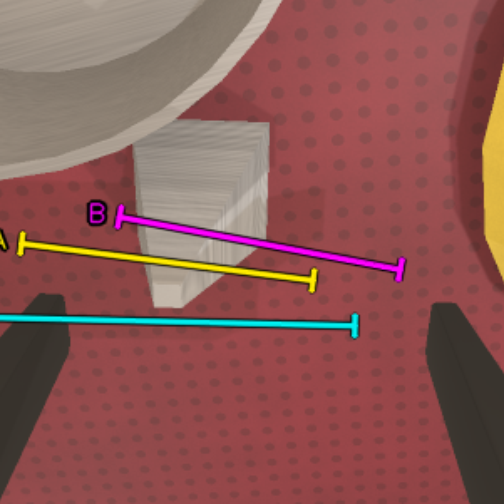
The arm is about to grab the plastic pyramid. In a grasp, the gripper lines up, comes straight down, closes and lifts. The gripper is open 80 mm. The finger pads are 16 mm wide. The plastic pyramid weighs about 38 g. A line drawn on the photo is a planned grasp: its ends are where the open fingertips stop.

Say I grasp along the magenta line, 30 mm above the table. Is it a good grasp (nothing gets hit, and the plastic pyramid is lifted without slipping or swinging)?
Yes.
